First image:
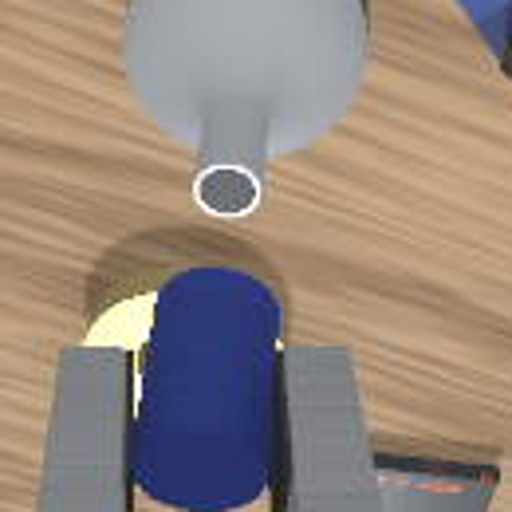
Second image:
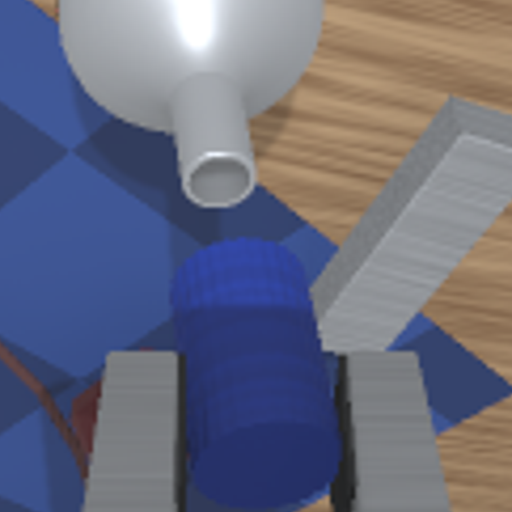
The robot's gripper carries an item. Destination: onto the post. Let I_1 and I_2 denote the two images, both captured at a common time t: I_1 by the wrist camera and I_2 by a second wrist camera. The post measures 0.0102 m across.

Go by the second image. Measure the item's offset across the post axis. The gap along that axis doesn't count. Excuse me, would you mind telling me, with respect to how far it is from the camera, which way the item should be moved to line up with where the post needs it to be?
Farther from the camera
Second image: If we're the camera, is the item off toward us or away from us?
toward us
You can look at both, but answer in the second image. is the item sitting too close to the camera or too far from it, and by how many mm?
too close to the camera, 2.8 mm
